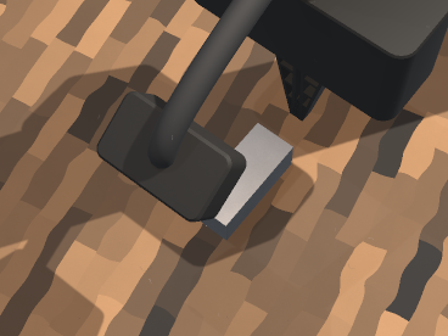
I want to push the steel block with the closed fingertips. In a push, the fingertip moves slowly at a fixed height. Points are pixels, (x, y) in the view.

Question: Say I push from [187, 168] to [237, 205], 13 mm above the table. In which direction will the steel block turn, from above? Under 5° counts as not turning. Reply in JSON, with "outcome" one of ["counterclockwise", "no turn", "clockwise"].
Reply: {"outcome": "counterclockwise"}

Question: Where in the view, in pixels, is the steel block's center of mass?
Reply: [242, 181]
